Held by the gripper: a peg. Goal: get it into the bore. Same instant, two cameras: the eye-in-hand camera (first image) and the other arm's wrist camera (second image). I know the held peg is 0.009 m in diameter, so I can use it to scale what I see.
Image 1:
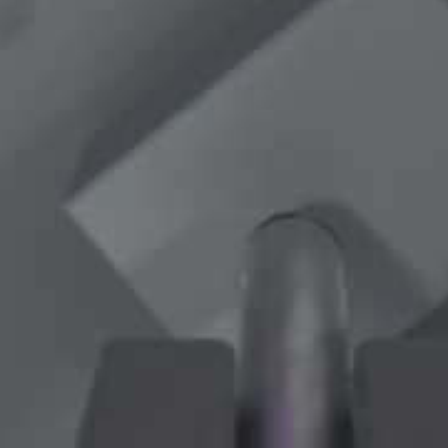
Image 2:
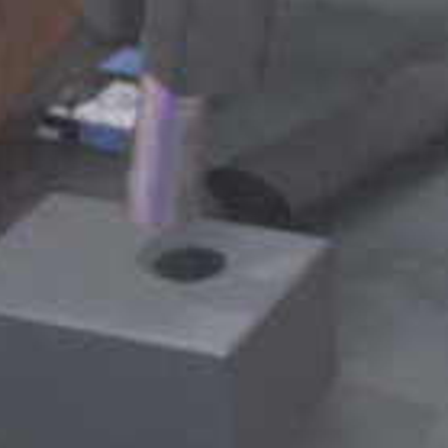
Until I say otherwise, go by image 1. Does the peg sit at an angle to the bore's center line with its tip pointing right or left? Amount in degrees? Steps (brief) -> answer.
Tip at (292, 262)
20 mm back along its center line: (294, 406)
If it were straight, that would be at (292, 366)
The difference has a component of 1.1 px right
At about 12.84 px/mm, that's 1.1 / 12.84 = 0.1 mm
Its rear end leans asin(0.1 / 20) = 0° that way
=> 0°
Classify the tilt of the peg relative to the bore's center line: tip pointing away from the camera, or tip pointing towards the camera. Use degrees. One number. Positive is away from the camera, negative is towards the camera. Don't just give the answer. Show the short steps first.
Tip at (292, 262)
20 mm back along its center line: (294, 406)
If it were straight, that would be at (292, 366)
The difference has a component of 41.2 px away from the camera
At about 12.41 px/mm, that's 41.2 / 12.41 = 3.3 mm
Its rear end leans asin(3.3 / 20) = 9° that way, so its tip points towards the camera
=> -9
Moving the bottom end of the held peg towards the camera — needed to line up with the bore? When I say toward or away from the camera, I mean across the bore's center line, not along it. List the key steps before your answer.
Image 1: tip at (292, 262), bore at (293, 260)
Image 2: tip at (161, 212), bore at (189, 264)
Let g be the gap along the axis, d the offset away from image 1's camera, and s the offset to the right in image 1
s ≈ -0.1 mm
In image 1 it looks 0.1 mm out along the axis: 0.39 g + 0.92 d = 0.1
In image 2 it looks 6.6 mm out along the axis: 0.88 g + 0.18 d + 0.44 s = 6.6
Solving: g = 8.2 mm, d = -3.4 mm
=> No
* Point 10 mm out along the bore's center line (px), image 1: (293, 305)
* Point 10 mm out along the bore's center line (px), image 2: (184, 193)
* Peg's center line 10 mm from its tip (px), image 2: (169, 138)
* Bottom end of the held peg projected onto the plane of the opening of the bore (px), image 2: (165, 271)
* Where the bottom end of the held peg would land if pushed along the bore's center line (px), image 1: (292, 226)
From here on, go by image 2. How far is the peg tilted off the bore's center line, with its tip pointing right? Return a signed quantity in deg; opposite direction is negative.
-9
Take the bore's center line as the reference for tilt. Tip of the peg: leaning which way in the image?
Left
